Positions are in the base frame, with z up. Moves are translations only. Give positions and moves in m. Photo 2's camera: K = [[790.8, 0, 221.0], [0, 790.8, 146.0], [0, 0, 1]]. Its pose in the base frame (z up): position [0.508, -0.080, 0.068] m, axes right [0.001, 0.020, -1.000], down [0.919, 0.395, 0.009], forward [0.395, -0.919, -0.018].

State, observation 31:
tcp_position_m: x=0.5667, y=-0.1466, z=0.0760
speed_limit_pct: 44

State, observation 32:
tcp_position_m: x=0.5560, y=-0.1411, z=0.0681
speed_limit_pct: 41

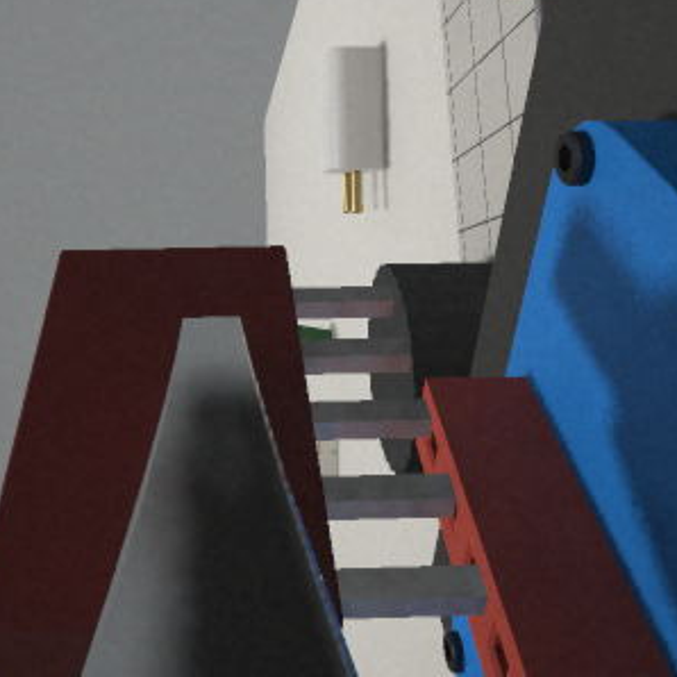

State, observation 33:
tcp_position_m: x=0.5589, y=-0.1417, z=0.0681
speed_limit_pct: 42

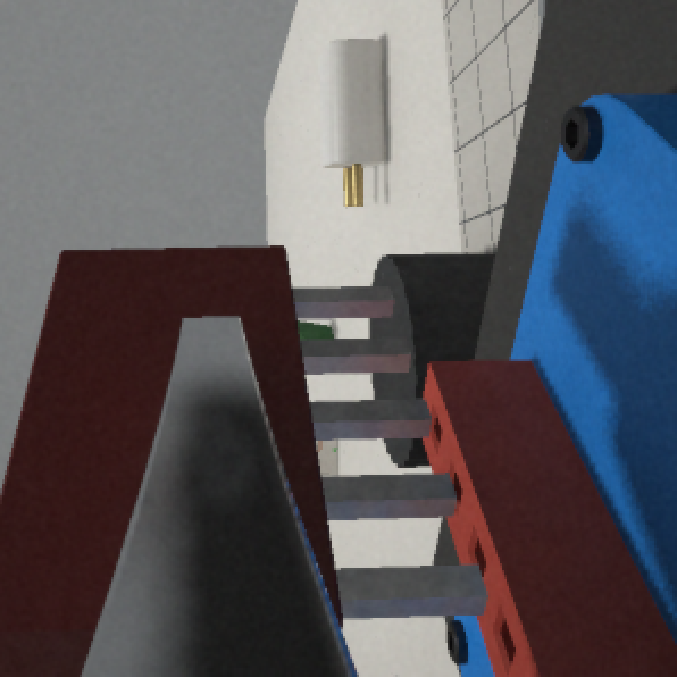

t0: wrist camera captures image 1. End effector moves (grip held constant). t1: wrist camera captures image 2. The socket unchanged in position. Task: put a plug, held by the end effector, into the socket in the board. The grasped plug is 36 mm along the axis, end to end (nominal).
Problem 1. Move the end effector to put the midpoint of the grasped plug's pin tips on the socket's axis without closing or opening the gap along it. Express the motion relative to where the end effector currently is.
x=0.0165, y=0.0013, z=0.0000

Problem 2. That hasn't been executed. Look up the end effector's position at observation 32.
x=0.5560, y=-0.1411, z=0.0681

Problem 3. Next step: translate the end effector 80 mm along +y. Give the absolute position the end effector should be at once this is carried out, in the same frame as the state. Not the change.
x=0.5589, y=-0.0617, z=0.0681

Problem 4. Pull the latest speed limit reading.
42%
